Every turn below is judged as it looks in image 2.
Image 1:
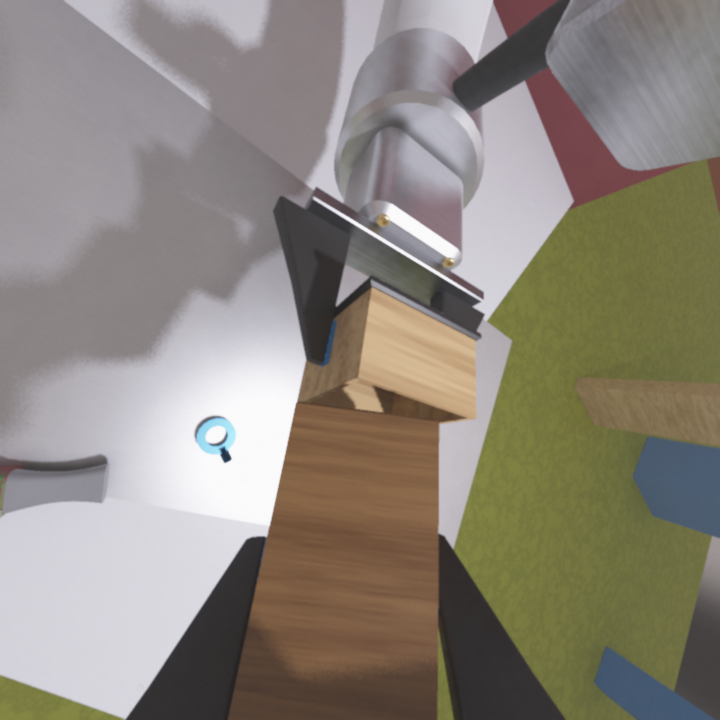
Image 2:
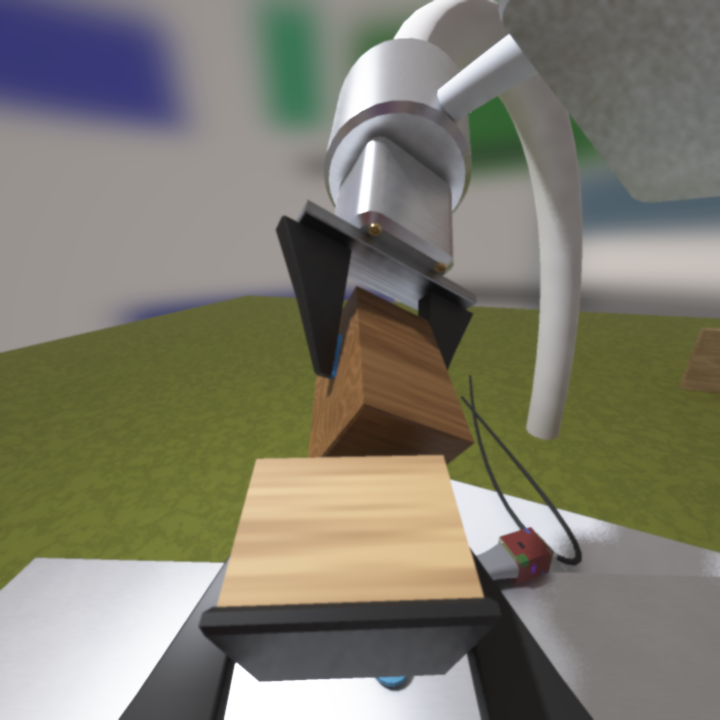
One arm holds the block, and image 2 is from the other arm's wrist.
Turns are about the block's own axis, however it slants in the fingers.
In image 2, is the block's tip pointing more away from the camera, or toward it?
Toward
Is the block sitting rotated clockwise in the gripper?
No
